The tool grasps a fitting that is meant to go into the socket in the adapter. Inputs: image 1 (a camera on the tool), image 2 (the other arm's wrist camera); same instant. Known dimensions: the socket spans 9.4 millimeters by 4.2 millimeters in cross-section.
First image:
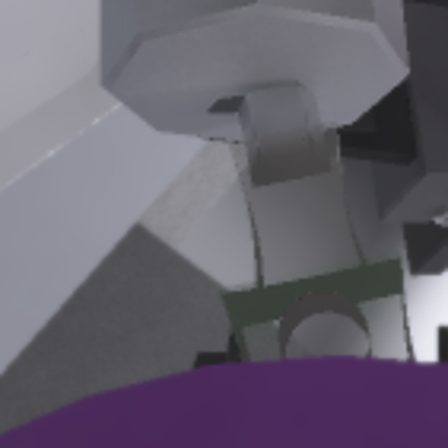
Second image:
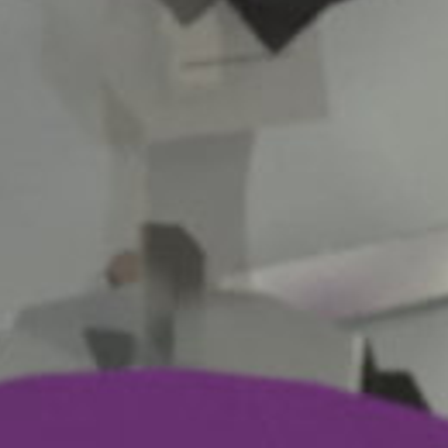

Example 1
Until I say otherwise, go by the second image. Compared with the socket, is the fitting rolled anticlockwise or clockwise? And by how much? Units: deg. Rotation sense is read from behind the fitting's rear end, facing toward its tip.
7 degrees anticlockwise

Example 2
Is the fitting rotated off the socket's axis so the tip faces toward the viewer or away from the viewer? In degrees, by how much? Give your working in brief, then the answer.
If it were straight, the fitting would be seen about 68° from end-on
It's seen about 60° from end-on
Its rear end leans 68 - 60 = 8° toward the viewer, so its tip points away from the viewer
=> 8 degrees away

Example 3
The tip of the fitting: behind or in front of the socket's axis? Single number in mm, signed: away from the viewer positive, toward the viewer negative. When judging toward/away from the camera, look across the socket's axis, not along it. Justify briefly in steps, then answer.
The second image: tip at [174, 348], socket at [115, 348]
The first image: tip at [274, 91], socket at [249, 104]
Let g be the gap along the axis, d the offset away from the second image's camera, and s the offset to the right in the second image
s ≈ 4.8 mm
In the second image it looks 0.0 mm out along the axis: 0.92 g + 0.38 d - 0.01 s = 0.0
In the first image it looks 2.6 mm across the axis (right is positive): -0.97 d + 0.22 s = 2.6
Solving: g = 0.7 mm, d = -1.6 mm
=> -1.6

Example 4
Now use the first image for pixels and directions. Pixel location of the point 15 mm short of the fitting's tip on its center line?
[302, 227]

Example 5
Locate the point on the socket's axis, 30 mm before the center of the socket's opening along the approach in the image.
[264, 381]

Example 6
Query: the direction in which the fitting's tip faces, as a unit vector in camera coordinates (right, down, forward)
[-0.18, -0.91, 0.37]

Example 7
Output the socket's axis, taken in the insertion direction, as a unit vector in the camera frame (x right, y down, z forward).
[-0.04, -0.91, 0.40]

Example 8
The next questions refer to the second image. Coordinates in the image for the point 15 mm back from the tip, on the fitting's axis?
[175, 175]

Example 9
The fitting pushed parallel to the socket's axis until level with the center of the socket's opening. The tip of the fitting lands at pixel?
[174, 356]

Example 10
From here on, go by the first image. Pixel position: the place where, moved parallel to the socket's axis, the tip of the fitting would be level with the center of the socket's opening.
[273, 85]

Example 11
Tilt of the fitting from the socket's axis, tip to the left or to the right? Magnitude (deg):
8 degrees left
